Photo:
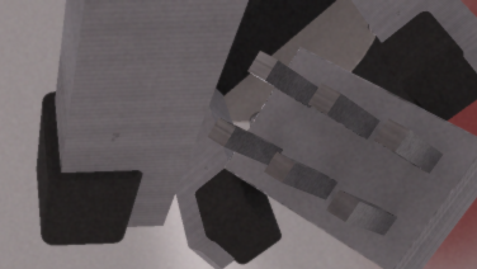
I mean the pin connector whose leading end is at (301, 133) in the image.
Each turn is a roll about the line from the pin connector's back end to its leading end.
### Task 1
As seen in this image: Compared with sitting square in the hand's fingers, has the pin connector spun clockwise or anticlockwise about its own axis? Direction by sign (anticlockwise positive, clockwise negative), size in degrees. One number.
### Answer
+21.7
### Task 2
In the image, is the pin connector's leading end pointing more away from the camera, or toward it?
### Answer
toward
